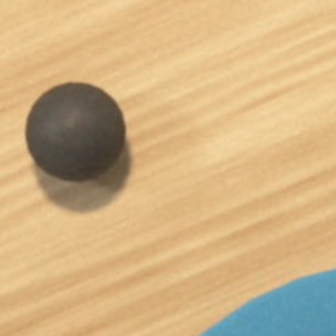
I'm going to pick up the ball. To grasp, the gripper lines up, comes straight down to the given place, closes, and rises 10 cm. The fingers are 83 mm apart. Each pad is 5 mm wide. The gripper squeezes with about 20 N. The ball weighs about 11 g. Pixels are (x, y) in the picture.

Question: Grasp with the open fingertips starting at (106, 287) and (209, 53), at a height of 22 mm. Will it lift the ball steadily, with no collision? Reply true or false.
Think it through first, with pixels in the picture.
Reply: Way in: clear.
Between the pads: nothing. They close 13 mm to the side of it.
Answer: false
